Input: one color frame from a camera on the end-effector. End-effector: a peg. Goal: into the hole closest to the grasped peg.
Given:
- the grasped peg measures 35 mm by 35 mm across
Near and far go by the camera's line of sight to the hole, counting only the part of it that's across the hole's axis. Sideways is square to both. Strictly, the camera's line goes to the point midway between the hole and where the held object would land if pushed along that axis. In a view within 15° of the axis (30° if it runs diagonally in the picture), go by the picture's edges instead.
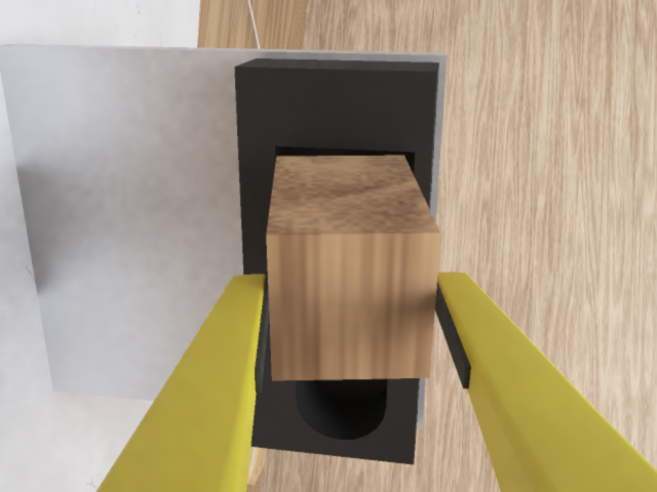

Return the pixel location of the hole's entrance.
[343, 216]

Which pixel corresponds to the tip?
[340, 215]

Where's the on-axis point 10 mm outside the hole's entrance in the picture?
[337, 227]

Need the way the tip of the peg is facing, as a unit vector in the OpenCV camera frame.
[-0.03, -0.41, 0.91]

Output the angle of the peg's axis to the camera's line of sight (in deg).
22°

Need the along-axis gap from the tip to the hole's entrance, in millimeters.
5.3 mm

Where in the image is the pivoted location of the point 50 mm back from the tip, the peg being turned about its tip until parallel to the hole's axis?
[305, 287]

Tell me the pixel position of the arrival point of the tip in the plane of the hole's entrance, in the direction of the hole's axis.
[342, 209]

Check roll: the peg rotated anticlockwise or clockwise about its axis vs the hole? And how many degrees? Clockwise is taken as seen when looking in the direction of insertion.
0°

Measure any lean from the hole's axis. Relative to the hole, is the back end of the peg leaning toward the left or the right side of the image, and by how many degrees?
Toward the right side, 12 degrees

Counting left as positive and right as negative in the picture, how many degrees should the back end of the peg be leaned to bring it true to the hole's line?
12°

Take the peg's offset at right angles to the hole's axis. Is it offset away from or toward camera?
Toward

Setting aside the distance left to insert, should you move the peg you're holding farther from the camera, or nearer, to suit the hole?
Farther
